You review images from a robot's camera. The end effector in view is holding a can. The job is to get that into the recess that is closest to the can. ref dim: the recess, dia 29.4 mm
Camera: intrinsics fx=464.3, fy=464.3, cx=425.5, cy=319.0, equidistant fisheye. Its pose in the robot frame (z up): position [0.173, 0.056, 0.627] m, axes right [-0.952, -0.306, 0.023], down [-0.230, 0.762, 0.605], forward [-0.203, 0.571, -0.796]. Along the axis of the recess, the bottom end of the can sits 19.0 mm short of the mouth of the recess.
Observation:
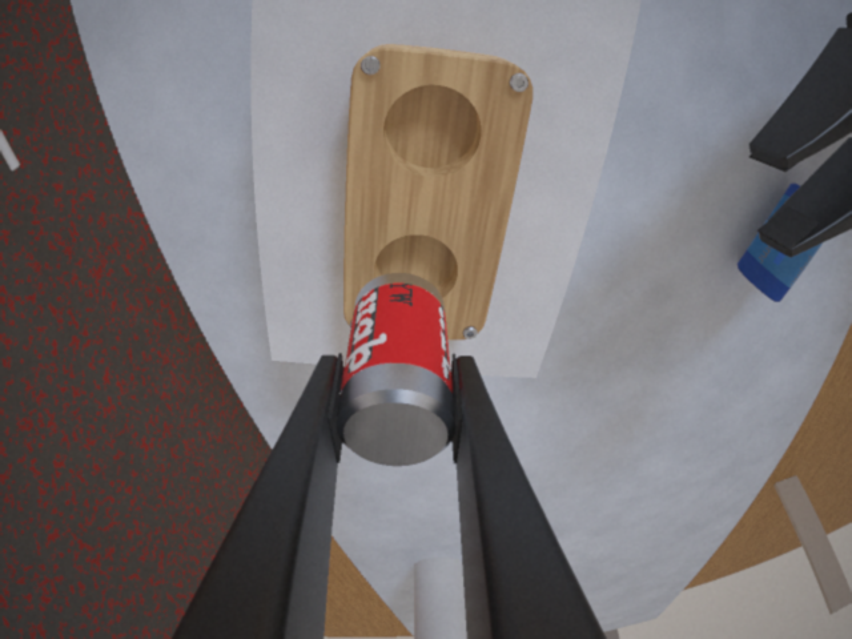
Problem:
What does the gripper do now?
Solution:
Move the can 5.2 mm to the right and 1.5 mm toward the viewer. Then push it straight in.
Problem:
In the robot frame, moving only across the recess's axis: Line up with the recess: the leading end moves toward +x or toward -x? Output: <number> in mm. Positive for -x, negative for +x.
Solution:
4.6
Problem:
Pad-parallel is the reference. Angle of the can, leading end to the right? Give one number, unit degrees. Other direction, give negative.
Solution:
0
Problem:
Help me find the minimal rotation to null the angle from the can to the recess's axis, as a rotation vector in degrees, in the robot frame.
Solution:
[0, 0, 0]
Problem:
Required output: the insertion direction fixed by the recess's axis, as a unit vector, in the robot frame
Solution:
[0.00, 0.00, -1.00]
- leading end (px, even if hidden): (399, 307)
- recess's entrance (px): (416, 272)
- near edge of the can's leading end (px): (399, 274)
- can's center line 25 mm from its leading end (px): (397, 360)
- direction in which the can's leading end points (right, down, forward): [-0.02, -0.61, 0.80]
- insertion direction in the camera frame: [-0.02, -0.61, 0.80]
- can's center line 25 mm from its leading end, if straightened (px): (397, 360)
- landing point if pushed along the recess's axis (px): (401, 275)
